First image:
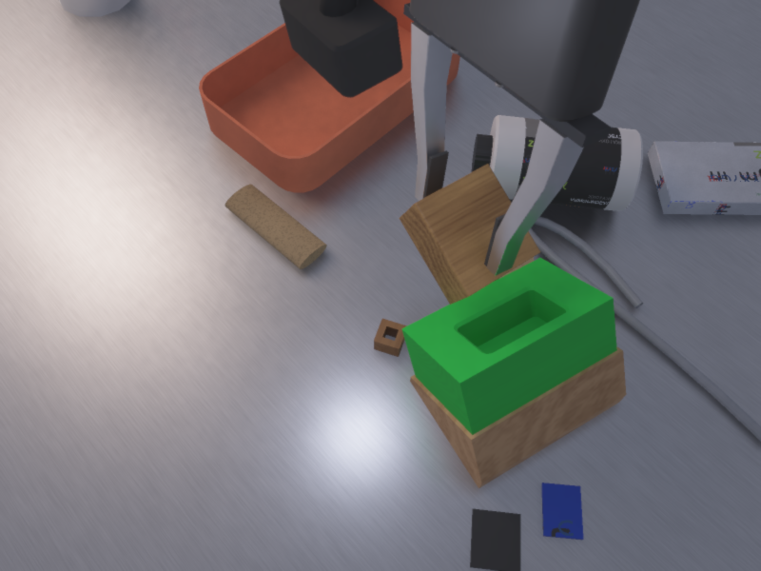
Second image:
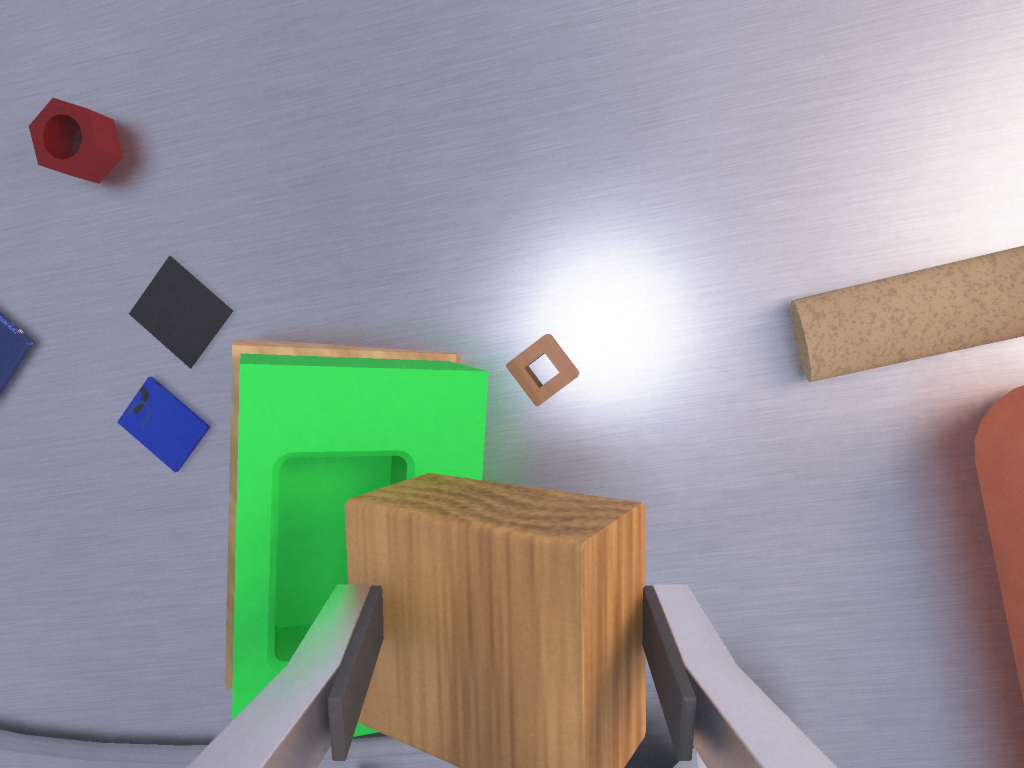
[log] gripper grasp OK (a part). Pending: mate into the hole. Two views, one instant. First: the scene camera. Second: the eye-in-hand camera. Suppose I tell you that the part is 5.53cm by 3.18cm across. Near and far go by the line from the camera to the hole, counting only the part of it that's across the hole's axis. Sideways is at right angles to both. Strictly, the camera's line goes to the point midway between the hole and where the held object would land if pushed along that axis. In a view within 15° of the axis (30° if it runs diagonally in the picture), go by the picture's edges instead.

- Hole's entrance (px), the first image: (510,317)
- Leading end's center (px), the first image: (494,278)
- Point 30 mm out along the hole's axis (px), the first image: (503,277)
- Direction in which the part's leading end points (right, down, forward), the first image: [0.51, 0.86, -0.01]
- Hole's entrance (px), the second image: (343,559)
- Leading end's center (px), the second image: (395,590)
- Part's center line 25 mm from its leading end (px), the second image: (474,611)
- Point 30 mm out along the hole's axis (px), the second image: (360,604)
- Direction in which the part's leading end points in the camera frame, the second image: [-0.84, -0.03, 0.54]
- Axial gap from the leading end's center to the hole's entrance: 24.6 mm
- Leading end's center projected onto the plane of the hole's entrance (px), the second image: (377,556)
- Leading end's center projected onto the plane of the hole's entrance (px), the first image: (500,311)
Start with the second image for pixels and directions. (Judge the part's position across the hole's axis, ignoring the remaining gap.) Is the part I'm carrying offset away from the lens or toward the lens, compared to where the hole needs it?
It's offset away from the lens.
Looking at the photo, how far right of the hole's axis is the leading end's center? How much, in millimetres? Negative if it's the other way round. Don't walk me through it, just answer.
8.9
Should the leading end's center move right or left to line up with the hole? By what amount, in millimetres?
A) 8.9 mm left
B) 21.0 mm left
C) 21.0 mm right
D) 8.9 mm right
A
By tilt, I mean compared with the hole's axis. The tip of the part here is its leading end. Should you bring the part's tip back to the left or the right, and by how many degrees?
The right, 33.1°
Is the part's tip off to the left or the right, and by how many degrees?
The left, 33.1°
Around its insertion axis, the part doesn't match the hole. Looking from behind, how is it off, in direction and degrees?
Counter-clockwise by 4.1°
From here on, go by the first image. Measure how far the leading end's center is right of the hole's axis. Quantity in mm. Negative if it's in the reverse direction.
-5.1
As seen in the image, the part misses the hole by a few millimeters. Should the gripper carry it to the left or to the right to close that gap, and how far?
To the right, 5.1 mm
